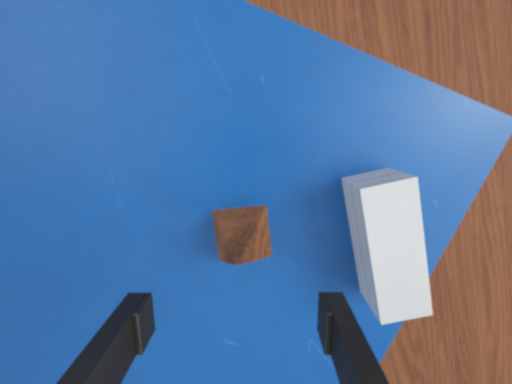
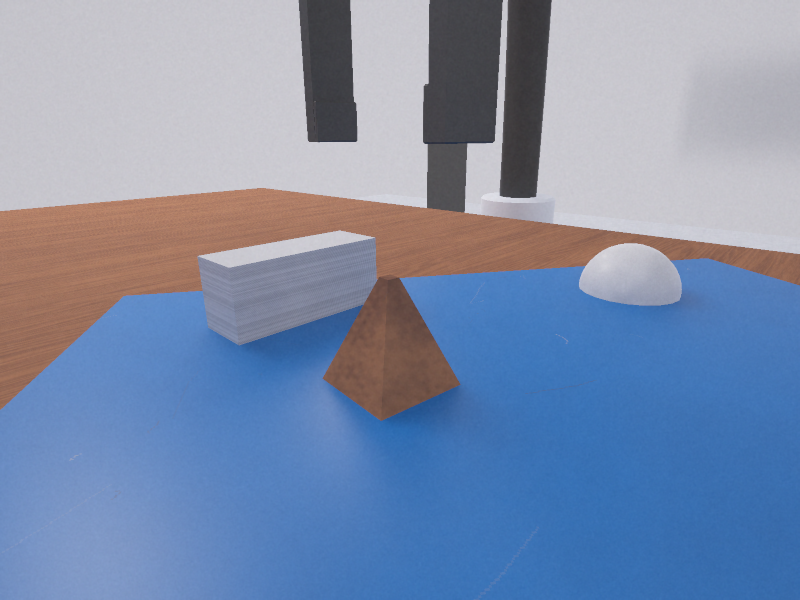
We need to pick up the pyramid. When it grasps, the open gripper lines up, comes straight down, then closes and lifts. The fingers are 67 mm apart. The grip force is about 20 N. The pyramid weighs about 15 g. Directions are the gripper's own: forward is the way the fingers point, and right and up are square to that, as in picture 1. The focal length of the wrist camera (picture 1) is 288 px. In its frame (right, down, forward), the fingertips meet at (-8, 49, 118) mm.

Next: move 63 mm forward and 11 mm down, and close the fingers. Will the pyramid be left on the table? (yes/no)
no

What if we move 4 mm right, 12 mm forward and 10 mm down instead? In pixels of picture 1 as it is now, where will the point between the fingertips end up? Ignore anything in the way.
(246, 312)

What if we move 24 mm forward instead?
(239, 280)

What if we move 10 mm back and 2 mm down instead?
(233, 333)

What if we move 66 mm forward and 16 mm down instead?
(244, 270)
